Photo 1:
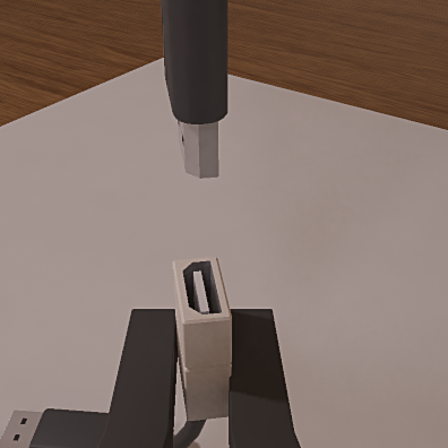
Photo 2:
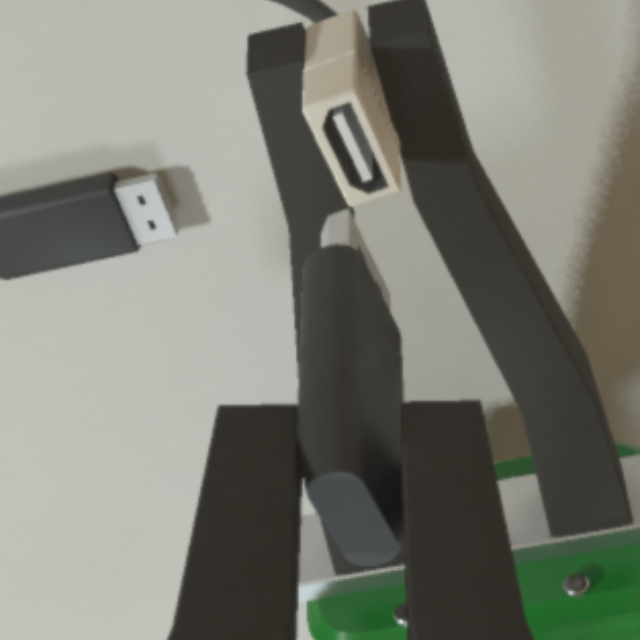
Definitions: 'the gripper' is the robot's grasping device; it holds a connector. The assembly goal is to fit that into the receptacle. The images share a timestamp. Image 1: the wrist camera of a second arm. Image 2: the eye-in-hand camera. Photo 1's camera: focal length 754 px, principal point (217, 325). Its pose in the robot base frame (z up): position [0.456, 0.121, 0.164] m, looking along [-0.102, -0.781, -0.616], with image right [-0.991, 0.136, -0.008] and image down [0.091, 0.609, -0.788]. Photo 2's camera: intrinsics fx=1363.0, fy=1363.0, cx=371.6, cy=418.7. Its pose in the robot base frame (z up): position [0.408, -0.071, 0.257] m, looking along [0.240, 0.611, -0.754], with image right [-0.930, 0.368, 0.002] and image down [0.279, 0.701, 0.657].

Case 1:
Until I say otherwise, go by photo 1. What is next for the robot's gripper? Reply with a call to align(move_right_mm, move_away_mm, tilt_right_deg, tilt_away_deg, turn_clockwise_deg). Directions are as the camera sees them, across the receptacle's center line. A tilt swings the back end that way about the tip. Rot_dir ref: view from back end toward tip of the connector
align(0.0, 0.0, 0, 0, 0)
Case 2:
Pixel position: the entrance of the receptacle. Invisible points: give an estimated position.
(200, 287)
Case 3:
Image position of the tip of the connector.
(197, 155)
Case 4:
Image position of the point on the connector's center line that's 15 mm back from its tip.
(194, 54)
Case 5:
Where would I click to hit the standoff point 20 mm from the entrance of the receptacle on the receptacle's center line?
(197, 181)
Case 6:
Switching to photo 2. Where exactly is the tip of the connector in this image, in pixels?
(353, 256)
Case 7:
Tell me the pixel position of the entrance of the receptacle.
(352, 151)
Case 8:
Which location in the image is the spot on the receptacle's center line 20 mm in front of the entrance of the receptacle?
(353, 236)
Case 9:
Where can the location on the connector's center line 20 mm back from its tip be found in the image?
(353, 360)
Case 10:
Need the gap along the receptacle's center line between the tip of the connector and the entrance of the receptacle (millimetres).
24.3 mm
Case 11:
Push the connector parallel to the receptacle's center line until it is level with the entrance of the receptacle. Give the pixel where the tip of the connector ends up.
(353, 151)
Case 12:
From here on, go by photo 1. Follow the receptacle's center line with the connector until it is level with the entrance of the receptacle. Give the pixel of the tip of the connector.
(200, 287)
